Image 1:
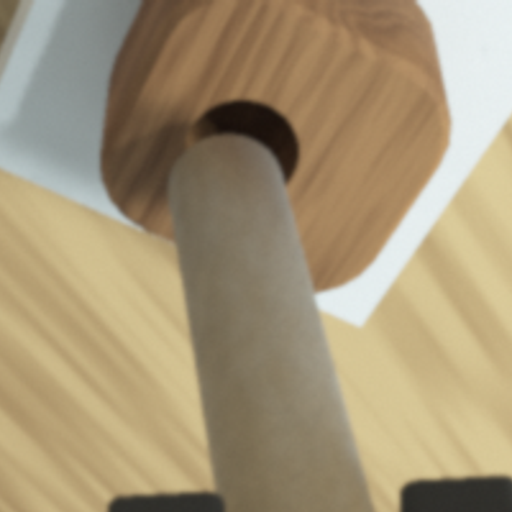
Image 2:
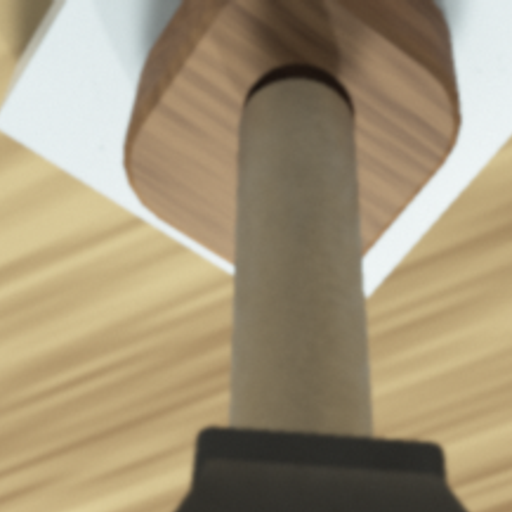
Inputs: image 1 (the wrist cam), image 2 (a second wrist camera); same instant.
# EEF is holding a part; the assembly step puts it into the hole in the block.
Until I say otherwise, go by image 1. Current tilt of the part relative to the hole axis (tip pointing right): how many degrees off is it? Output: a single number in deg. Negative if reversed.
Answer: -6.4
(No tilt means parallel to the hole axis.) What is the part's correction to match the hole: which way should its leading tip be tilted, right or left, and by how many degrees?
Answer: Right, 6.4 degrees
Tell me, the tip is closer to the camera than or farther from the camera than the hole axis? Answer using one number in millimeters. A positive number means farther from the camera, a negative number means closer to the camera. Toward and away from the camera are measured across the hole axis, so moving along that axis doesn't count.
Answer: +0.4
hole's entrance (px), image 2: [298, 118]
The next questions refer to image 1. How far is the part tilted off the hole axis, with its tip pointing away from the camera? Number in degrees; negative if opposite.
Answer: +2.8
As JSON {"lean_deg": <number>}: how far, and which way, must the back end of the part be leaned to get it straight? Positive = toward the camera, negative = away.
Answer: {"lean_deg": -2.8}
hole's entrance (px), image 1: [242, 153]
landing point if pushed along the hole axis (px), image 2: [297, 102]
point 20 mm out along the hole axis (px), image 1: [242, 240]
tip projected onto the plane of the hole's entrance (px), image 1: [224, 156]
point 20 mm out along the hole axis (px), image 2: [295, 196]
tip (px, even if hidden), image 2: [296, 127]
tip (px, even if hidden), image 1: [224, 185]
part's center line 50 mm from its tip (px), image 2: [301, 412]
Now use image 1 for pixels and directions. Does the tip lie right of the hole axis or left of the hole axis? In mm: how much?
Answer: left, 2.2 mm
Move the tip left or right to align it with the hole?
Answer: right
